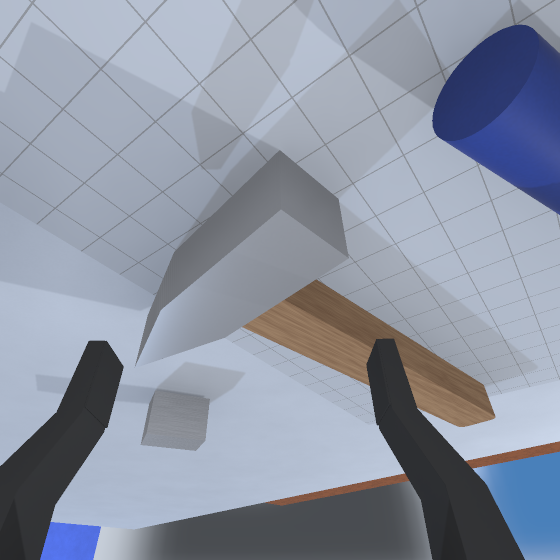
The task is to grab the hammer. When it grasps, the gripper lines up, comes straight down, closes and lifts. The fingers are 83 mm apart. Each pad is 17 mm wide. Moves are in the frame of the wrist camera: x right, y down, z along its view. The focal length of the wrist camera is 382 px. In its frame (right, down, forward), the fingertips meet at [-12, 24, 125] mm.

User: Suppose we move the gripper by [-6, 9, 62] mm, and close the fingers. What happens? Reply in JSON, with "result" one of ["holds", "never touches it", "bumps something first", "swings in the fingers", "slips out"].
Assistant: {"result": "bumps something first"}
